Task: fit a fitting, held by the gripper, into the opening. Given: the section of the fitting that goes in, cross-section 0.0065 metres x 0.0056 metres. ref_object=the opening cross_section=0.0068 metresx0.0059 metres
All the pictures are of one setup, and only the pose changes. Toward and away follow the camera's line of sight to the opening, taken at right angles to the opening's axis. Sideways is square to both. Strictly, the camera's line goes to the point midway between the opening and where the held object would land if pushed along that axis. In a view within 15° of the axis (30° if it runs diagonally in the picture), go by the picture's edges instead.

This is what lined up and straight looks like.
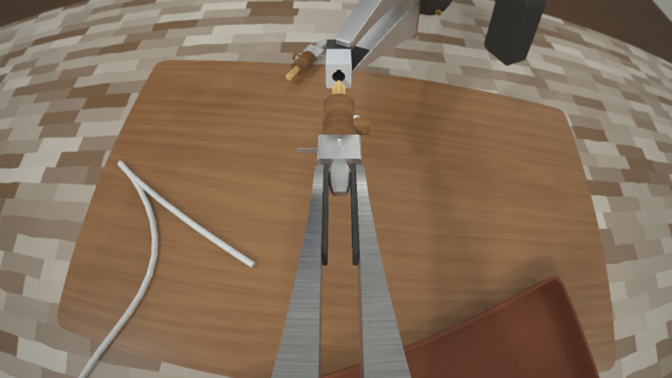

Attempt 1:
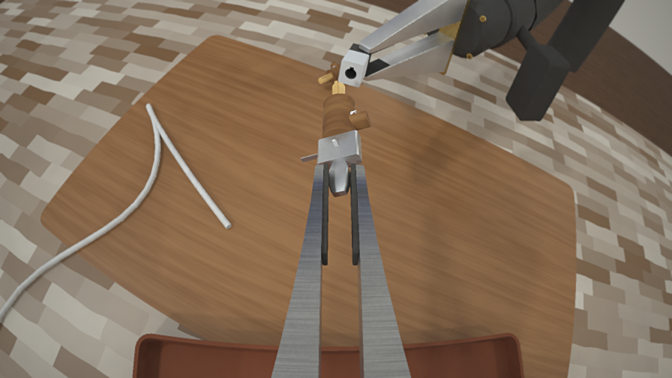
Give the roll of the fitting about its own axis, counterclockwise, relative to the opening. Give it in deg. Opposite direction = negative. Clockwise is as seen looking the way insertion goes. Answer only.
29

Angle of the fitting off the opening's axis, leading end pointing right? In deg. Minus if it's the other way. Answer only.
-17

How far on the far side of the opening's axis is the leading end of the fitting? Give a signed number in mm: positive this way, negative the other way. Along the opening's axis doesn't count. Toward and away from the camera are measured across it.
-6.3

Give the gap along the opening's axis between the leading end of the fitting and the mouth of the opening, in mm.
26.7 mm

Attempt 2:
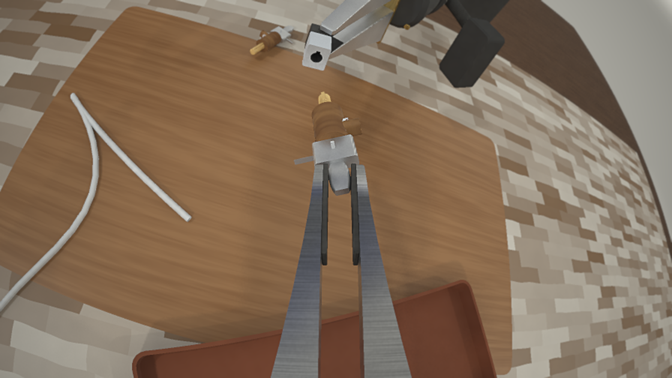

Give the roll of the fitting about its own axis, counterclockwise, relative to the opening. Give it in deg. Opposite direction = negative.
28

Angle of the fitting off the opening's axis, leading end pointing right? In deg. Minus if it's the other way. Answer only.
-7

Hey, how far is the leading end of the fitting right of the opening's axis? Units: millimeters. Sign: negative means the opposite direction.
5.0

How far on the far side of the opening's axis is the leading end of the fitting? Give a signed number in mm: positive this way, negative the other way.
3.9

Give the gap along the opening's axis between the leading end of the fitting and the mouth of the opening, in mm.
29.2 mm

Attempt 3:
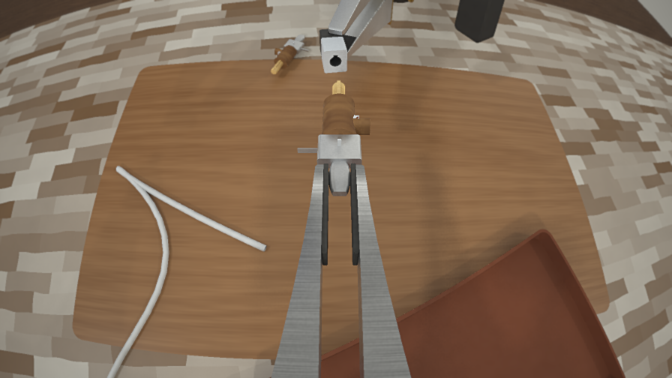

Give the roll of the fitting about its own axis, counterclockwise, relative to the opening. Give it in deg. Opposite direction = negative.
0

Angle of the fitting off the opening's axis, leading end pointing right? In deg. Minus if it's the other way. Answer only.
7

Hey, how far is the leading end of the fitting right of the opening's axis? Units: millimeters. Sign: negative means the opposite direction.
-1.3

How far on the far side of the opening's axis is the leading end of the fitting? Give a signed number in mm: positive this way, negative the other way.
-4.5

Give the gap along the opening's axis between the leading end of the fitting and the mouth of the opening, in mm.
27.6 mm

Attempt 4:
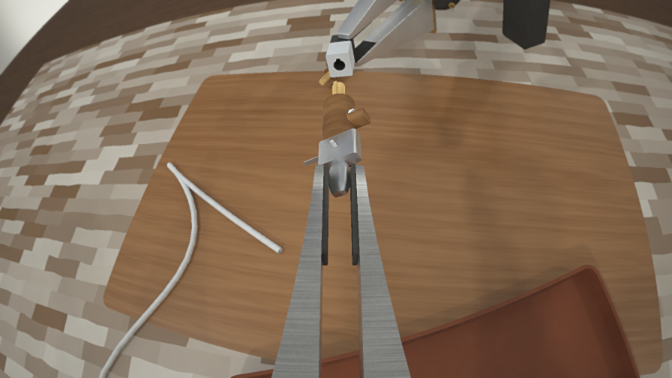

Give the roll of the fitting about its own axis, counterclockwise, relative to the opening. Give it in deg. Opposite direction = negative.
19

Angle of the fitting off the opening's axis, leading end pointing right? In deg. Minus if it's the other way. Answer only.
-7

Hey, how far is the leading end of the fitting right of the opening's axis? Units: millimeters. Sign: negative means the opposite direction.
1.9

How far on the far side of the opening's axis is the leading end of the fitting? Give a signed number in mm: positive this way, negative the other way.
-3.8

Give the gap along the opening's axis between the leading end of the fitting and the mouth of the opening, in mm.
25.5 mm

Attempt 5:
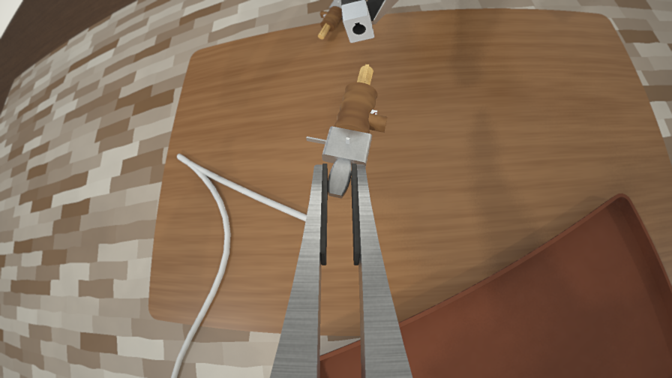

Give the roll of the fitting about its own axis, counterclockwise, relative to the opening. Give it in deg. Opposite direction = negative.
-16

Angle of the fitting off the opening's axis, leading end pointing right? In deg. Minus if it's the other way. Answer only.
16

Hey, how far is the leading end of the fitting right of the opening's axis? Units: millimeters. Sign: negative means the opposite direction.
0.6

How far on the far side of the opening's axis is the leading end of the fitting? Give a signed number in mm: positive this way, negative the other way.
4.7

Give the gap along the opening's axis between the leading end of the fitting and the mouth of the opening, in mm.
24.3 mm

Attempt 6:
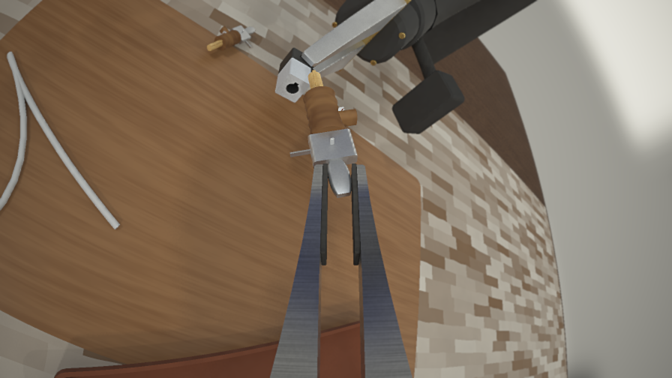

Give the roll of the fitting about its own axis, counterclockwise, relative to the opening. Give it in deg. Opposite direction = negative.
38

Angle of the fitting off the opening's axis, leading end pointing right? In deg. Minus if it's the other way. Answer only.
-11

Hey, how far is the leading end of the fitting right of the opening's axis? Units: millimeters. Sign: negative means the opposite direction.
9.5

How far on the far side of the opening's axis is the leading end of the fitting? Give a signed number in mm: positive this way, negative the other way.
-14.6

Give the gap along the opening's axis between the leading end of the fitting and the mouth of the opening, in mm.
8.6 mm

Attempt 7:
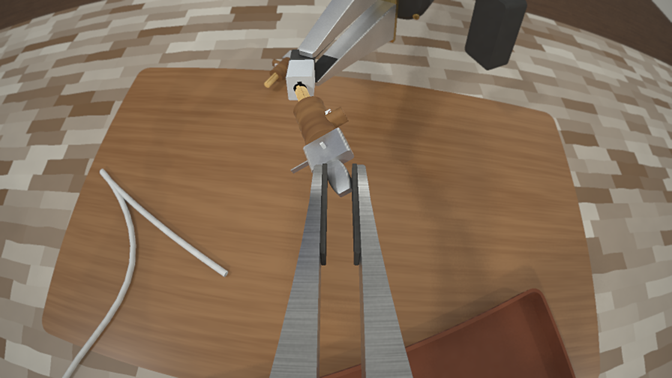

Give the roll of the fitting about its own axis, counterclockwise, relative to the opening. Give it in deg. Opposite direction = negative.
23

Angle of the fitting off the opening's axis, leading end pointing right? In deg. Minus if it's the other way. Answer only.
-18

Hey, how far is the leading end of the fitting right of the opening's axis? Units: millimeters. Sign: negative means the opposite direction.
0.5

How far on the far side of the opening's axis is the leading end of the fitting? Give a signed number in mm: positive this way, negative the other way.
-2.1

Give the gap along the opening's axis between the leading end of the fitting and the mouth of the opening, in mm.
4.6 mm
